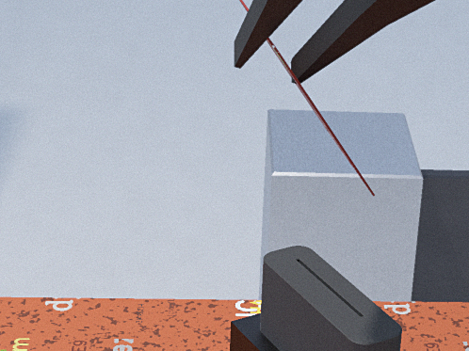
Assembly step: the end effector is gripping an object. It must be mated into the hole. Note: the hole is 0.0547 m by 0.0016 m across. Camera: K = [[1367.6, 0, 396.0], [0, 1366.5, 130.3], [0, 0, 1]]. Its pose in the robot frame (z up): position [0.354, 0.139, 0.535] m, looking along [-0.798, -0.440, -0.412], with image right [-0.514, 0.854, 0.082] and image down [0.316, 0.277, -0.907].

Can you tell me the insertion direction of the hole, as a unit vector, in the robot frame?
[0.00, 0.00, -1.00]
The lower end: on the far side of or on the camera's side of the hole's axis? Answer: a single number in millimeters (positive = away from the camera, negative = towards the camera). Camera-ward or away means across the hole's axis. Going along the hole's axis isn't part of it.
-7
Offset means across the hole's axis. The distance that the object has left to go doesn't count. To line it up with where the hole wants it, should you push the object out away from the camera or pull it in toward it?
Push out
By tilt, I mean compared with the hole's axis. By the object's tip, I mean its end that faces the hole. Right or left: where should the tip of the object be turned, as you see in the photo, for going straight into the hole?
left
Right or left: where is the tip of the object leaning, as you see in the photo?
right
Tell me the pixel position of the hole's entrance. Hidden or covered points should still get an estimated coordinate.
(329, 286)
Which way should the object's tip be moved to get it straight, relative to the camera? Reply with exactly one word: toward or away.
toward
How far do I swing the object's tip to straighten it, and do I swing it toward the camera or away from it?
20.9°, toward the camera
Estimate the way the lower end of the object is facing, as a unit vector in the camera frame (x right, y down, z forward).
[0.40, 0.65, 0.64]
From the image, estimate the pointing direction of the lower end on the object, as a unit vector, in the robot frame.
[-0.51, 0.24, -0.82]
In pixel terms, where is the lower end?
(350, 161)
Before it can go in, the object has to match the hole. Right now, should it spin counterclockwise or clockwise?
counterclockwise
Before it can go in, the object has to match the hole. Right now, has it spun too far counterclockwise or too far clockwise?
clockwise
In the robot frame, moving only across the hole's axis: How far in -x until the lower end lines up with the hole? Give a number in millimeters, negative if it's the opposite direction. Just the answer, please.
3
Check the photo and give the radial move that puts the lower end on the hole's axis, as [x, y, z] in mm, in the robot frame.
[-3.0, -7.8, 0.0]
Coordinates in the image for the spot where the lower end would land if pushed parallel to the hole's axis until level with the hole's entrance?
(339, 295)
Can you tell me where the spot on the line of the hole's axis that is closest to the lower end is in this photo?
(338, 154)
